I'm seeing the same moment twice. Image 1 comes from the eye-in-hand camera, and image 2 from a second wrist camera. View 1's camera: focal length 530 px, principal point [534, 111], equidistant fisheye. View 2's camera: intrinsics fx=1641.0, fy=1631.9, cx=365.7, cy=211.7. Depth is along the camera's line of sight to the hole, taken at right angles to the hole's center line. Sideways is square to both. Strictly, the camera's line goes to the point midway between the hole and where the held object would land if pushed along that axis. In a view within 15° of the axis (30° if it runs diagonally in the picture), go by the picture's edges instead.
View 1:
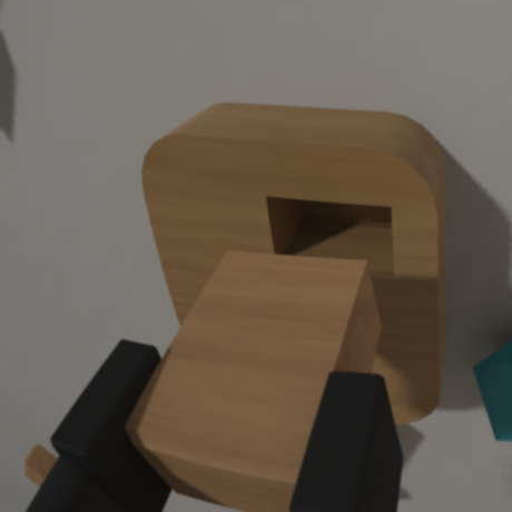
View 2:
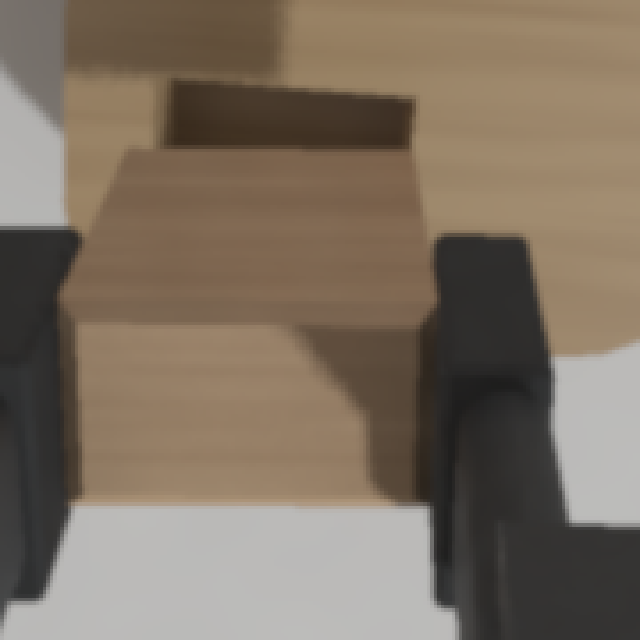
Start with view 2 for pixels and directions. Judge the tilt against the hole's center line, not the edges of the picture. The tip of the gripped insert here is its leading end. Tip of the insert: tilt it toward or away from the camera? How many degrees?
Toward, 6°
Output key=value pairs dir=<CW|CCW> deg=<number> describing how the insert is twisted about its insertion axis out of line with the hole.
dir=CCW deg=4
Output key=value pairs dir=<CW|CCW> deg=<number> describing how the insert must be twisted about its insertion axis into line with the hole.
dir=CW deg=4
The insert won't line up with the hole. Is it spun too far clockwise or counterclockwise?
It's spun 4° too far counterclockwise.
